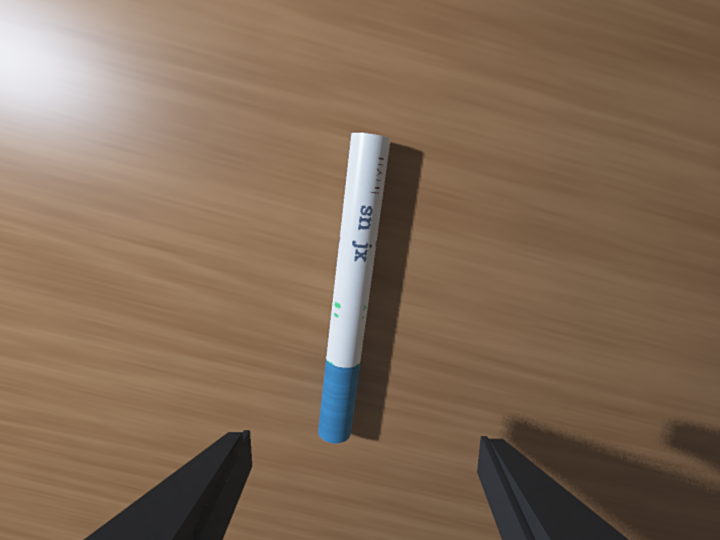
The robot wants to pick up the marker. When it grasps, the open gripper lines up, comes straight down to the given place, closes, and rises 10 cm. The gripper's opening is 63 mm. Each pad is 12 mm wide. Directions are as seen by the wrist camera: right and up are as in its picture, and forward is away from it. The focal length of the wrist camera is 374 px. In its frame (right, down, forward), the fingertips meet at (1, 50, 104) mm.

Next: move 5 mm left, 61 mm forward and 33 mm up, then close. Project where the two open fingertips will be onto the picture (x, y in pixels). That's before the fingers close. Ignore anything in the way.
(280, 308) and (423, 311)

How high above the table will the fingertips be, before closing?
13 mm

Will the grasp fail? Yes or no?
Yes
